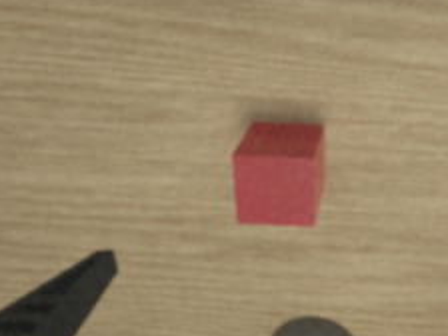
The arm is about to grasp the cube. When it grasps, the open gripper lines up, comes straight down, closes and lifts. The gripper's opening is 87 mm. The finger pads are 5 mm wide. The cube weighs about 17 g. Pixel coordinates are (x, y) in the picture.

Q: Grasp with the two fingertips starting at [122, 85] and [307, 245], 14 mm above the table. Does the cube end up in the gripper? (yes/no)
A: no
